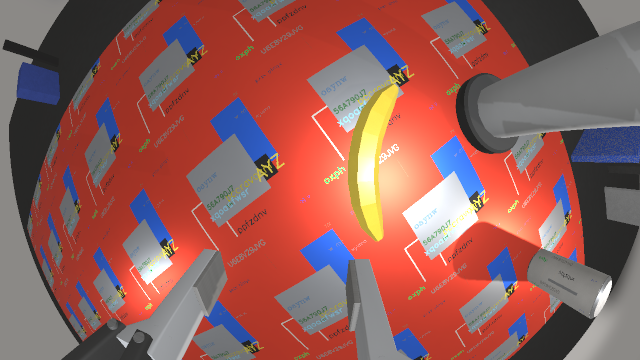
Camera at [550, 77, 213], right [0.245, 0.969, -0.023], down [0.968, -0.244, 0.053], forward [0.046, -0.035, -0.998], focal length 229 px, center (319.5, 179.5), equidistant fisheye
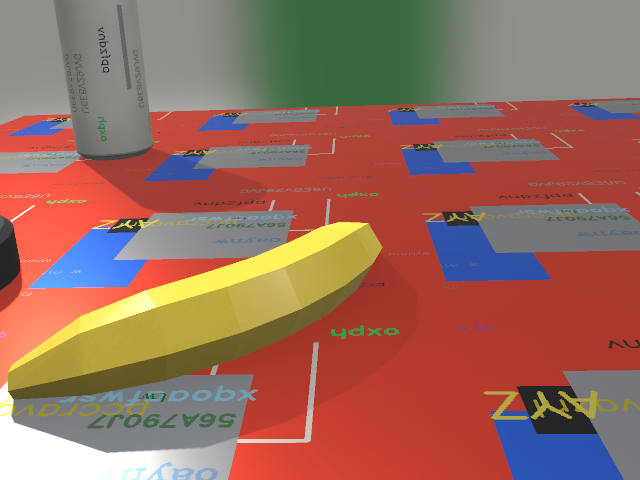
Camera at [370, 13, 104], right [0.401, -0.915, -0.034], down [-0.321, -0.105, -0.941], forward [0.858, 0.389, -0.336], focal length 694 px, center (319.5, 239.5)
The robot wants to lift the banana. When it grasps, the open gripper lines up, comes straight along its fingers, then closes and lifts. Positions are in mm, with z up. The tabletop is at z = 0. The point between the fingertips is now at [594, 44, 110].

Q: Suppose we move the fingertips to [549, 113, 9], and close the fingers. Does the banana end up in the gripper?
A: Yes.

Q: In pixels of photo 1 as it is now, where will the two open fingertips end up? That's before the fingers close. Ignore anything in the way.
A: [329, 156] and [397, 158]

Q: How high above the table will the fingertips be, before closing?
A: 9 mm
